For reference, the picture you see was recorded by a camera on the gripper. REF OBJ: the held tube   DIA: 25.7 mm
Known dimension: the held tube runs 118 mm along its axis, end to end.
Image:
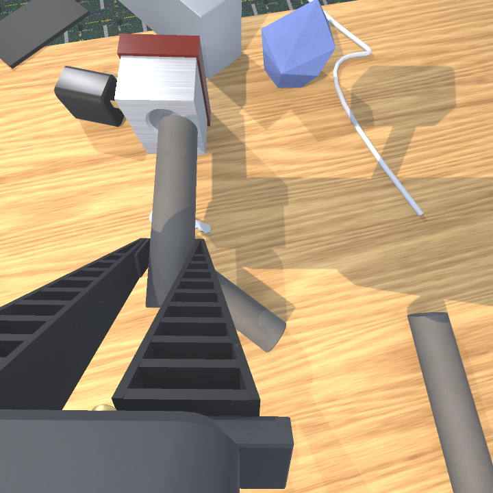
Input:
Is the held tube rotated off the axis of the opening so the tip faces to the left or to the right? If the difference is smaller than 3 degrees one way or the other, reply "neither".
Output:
neither

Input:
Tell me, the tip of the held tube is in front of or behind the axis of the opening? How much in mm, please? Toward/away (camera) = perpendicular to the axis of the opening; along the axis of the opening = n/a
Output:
in front, 16.4 mm

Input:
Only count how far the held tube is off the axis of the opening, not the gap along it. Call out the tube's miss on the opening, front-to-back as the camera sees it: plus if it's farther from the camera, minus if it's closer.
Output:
-16.4 mm

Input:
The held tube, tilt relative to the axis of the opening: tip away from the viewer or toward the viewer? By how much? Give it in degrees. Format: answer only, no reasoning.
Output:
away, 1 degree
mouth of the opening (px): (167, 124)
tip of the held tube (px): (178, 129)
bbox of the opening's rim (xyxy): [148, 111, 185, 136]
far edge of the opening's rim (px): (166, 135)
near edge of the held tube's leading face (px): (180, 115)
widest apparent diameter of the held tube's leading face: 40 px
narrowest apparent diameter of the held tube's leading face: 25 px
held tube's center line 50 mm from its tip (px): (175, 197)
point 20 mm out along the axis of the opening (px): (165, 148)
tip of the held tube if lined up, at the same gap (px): (165, 141)
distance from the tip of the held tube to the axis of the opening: 18.2 mm
